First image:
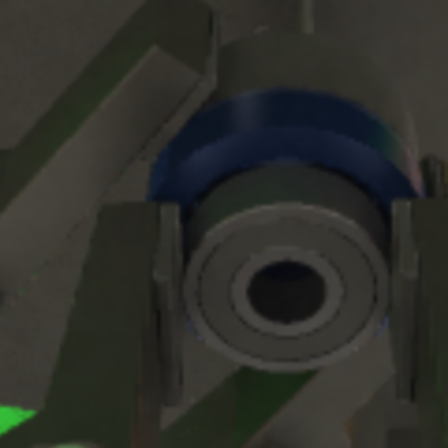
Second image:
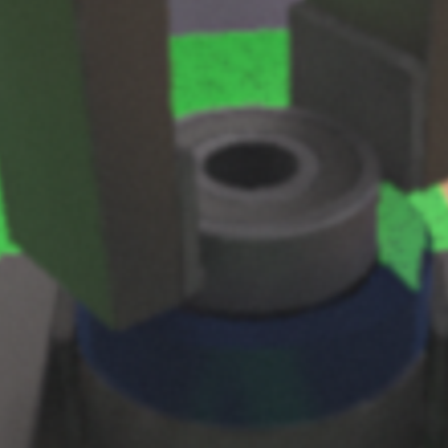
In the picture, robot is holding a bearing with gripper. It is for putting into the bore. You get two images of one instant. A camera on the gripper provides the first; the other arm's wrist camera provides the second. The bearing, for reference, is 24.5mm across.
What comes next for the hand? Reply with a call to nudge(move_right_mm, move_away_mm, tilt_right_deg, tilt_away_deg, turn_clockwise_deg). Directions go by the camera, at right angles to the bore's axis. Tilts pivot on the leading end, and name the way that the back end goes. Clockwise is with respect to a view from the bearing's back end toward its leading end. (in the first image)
nudge(0.0, 0.1, 0, 0, 0)
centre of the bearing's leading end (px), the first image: (286,250)
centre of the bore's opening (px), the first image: (286,250)
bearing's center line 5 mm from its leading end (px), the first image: (286,276)
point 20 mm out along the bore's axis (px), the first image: (288,360)
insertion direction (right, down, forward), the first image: [-0.01, -0.52, 0.86]
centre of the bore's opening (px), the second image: (252,238)
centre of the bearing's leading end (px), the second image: (251,237)
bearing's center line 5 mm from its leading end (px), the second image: (251,193)
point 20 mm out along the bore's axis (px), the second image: (250,53)
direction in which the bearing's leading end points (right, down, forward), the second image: [0.00, 0.86, 0.51]
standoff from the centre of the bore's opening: 0.2 mm
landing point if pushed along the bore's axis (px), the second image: (251,238)
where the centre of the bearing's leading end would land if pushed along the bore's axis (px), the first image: (286,249)
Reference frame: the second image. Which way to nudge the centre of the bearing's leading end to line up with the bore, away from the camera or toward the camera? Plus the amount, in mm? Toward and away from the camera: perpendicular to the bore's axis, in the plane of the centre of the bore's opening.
0.1 mm toward
